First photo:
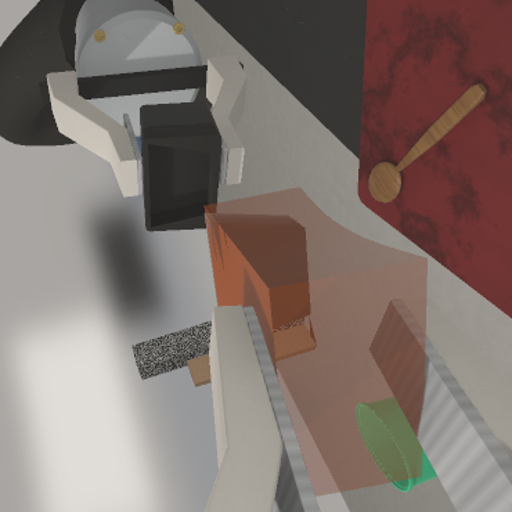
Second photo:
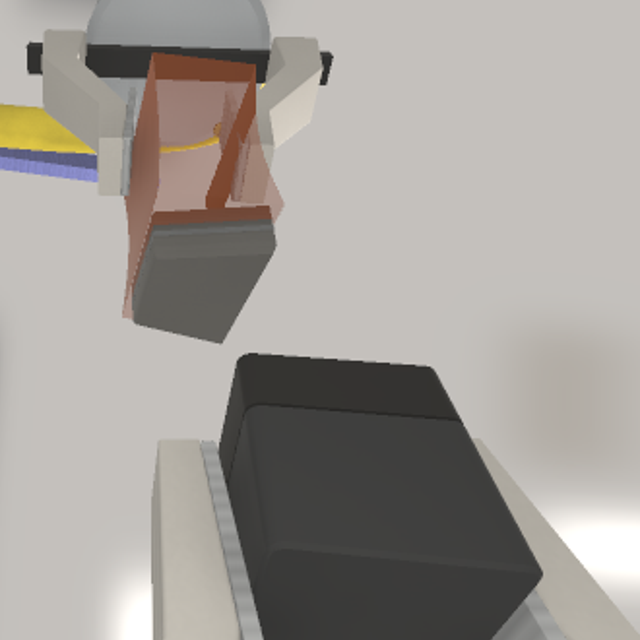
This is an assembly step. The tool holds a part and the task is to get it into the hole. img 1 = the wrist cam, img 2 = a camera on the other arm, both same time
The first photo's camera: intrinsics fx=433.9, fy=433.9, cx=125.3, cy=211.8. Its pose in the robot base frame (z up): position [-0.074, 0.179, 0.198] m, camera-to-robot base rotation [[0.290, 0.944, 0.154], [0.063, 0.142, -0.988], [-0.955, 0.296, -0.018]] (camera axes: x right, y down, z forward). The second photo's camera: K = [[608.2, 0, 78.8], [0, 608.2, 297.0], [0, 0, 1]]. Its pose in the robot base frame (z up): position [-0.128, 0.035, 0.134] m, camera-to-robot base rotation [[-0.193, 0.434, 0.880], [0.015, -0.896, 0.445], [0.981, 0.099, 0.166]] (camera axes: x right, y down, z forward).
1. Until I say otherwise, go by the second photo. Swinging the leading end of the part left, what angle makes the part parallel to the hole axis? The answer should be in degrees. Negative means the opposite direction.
-2
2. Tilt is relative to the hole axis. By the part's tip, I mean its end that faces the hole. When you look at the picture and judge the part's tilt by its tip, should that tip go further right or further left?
The tip should go further right.
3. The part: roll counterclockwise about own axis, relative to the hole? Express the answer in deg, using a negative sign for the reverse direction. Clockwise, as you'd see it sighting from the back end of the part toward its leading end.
7
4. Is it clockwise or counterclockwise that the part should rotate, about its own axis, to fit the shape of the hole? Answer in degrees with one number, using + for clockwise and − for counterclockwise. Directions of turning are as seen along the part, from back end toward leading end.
7
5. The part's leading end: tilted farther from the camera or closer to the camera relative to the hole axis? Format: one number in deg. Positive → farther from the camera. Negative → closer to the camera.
19
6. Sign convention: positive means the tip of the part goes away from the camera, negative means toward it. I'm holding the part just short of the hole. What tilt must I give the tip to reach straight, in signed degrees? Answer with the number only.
-19
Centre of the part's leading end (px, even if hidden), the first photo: [250, 262]
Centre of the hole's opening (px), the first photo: [181, 186]
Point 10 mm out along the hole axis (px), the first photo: [185, 206]
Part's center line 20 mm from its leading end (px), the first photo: [284, 305]
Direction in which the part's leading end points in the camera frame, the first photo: [-0.05, -0.30, 0.95]
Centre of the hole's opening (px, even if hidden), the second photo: [305, 455]
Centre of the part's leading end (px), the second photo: [195, 299]
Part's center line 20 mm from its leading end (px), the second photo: [188, 214]
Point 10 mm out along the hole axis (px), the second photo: [291, 399]
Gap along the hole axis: 33.2 mm
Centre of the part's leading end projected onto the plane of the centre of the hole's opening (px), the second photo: [206, 448]
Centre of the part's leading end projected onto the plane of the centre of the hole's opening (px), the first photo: [223, 185]
